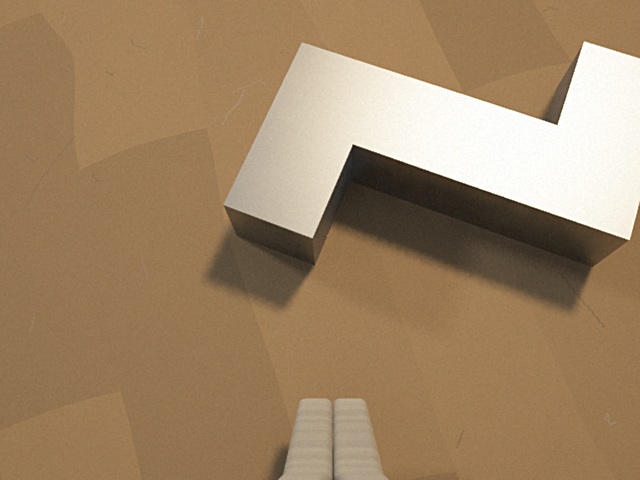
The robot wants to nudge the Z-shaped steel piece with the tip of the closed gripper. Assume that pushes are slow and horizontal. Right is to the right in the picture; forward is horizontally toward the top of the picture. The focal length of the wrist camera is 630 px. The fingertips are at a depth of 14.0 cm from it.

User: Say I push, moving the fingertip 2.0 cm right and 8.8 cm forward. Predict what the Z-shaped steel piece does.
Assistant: It slides, and turns clockwise by about 35° (seen from above).

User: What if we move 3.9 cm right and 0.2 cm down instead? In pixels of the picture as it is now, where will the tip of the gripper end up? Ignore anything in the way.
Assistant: (508, 439)
